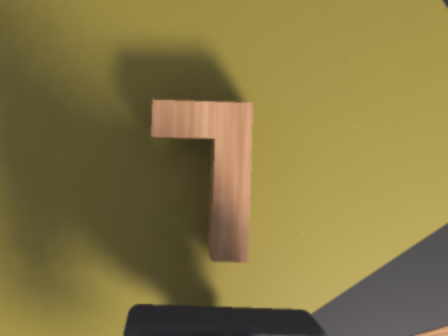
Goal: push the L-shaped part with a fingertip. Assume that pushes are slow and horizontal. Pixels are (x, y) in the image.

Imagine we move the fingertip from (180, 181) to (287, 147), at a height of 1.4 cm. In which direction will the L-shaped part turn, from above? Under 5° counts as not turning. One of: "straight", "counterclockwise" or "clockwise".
counterclockwise
